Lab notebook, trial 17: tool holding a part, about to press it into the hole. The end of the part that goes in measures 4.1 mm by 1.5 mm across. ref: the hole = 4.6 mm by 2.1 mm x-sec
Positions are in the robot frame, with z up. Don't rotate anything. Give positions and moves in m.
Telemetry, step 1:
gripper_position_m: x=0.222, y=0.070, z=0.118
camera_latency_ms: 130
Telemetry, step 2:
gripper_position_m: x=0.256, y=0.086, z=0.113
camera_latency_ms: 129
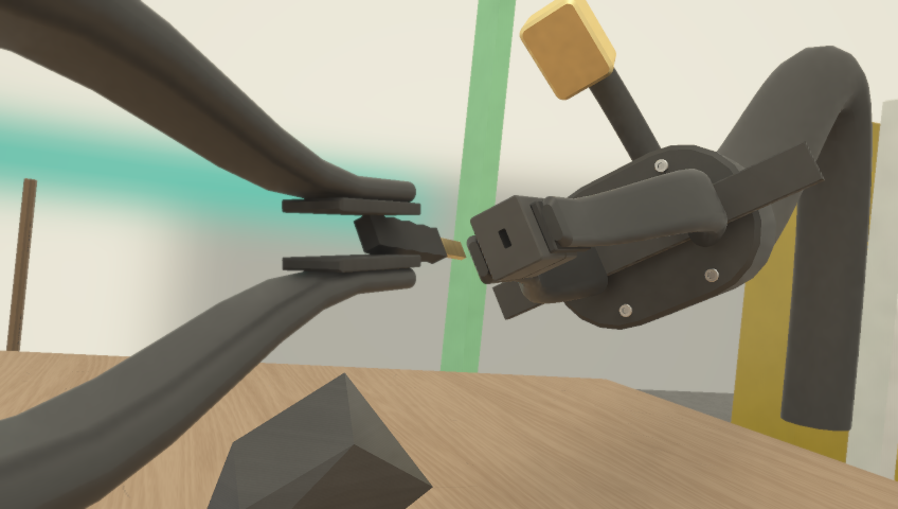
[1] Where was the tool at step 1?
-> x=0.222, y=0.070, z=0.118
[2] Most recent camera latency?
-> 129 ms
